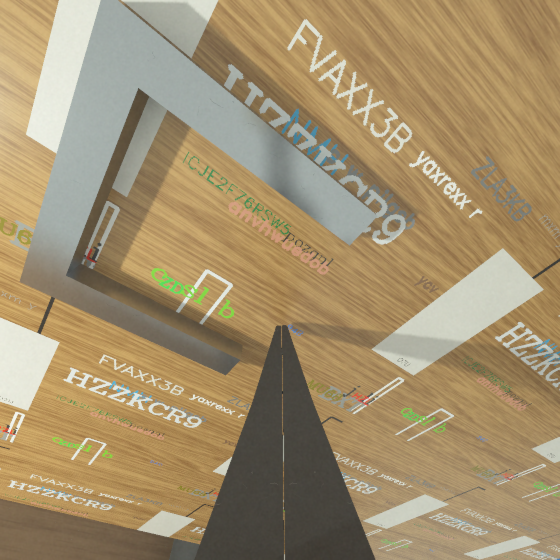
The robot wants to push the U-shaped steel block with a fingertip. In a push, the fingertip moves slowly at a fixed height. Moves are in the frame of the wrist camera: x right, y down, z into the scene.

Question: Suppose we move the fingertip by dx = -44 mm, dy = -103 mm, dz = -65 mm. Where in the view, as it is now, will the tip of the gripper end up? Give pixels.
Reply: [131, 11]

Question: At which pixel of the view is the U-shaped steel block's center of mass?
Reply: [162, 228]

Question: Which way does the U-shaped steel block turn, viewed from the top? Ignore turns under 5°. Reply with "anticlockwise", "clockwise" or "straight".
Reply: anticlockwise

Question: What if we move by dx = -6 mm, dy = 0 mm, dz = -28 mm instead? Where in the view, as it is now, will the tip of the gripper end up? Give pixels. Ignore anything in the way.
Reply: [268, 340]
